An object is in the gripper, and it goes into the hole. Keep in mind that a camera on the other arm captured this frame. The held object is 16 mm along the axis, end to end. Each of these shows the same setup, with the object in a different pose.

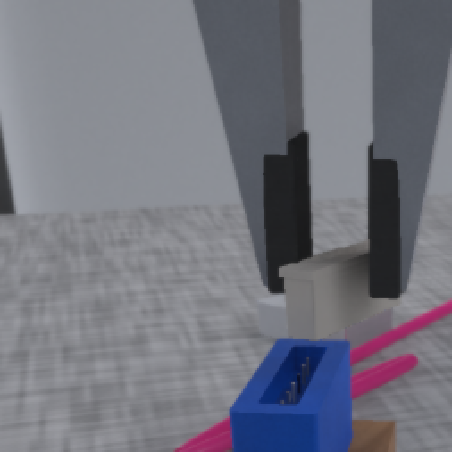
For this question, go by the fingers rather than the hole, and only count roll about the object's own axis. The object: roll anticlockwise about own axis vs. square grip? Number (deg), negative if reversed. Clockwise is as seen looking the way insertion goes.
-25
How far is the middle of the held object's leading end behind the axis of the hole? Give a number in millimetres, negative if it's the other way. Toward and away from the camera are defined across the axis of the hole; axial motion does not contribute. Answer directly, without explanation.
+7.8
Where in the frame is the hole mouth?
(295,372)
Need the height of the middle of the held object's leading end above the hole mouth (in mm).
10.7 mm

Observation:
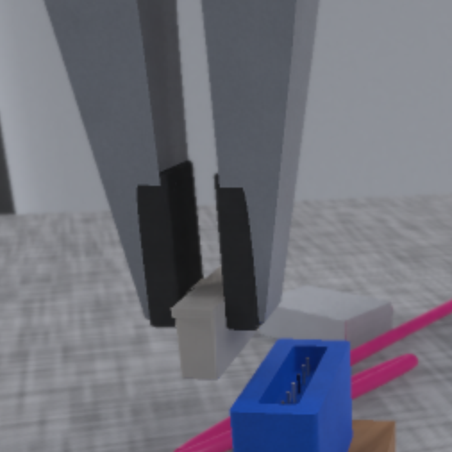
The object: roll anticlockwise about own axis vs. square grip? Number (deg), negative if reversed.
0
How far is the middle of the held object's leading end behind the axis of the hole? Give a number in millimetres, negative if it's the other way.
+4.5
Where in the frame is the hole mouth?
(295,372)
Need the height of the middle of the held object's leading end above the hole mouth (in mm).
5.0 mm

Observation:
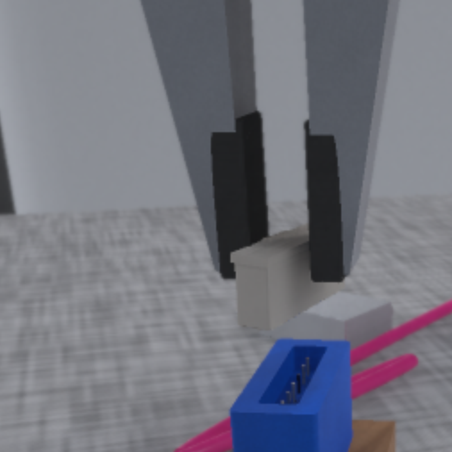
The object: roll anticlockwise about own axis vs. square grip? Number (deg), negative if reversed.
-16
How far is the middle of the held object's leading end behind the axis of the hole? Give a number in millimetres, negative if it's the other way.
+2.9
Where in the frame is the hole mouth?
(295,372)
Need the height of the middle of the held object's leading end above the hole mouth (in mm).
15.9 mm

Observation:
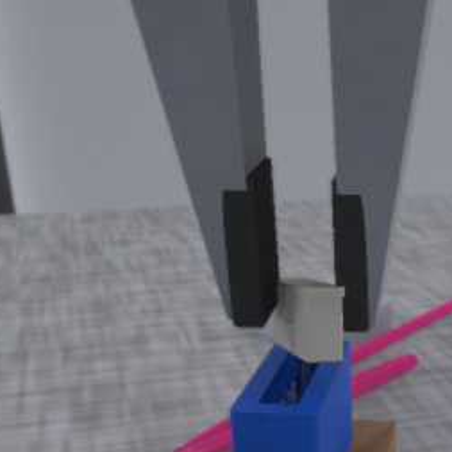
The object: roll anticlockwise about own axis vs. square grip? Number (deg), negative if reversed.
+23
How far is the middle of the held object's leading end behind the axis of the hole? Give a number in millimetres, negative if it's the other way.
+0.2
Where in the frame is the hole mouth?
(295,372)
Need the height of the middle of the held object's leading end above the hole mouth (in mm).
5.3 mm

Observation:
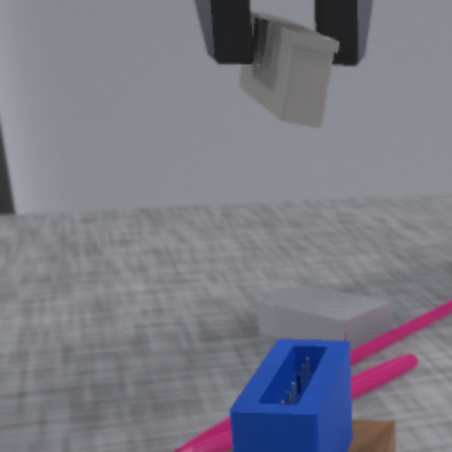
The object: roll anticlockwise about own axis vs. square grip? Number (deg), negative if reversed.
+13
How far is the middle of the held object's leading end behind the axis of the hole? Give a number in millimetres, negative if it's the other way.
-3.3
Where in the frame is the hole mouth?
(295,372)
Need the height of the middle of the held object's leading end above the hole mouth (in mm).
61.7 mm

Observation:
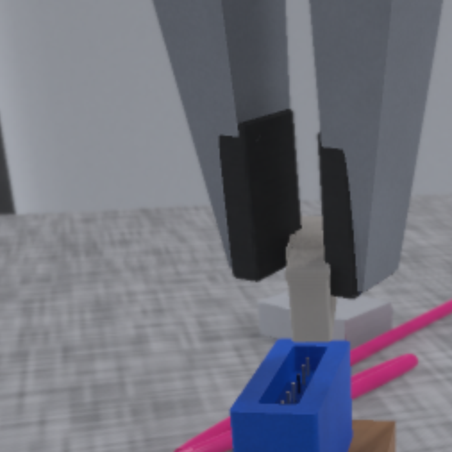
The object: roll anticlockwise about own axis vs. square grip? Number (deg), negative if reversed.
+28
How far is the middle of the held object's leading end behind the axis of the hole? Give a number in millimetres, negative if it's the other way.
-1.4
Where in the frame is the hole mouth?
(295,372)
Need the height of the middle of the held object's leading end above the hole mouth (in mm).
16.3 mm

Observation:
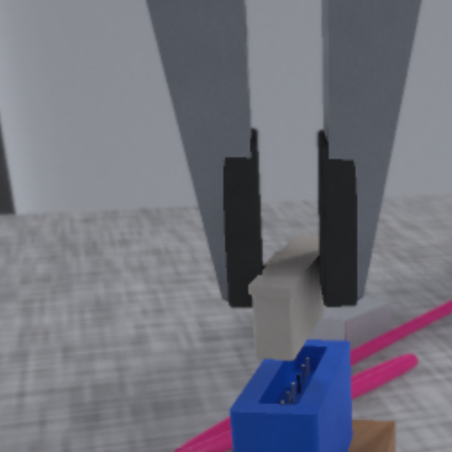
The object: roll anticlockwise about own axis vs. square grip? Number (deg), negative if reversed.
-16
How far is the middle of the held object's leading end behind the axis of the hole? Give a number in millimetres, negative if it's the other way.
-5.2
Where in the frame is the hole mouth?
(295,372)
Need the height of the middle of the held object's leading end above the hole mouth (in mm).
13.0 mm

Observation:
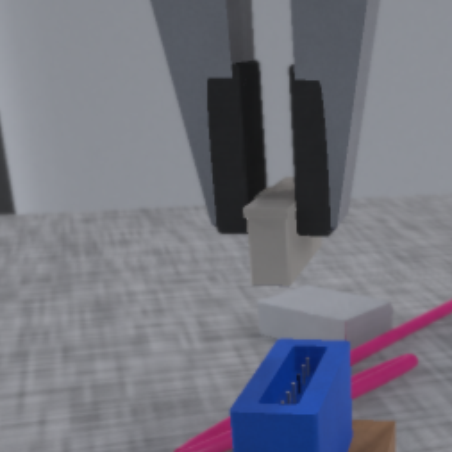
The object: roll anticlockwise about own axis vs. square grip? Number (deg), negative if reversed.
0
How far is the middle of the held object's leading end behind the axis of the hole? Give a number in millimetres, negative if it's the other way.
0.0
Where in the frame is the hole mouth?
(295,372)
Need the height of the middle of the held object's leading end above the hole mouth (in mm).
26.8 mm
